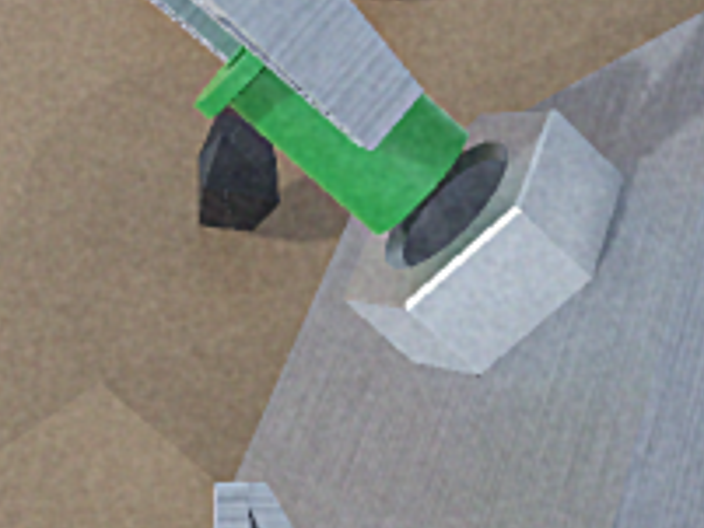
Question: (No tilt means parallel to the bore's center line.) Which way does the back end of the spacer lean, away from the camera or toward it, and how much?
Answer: Away from the camera, 11 degrees.

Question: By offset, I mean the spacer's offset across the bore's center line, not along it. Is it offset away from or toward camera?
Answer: Away

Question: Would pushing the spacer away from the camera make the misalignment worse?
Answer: Yes
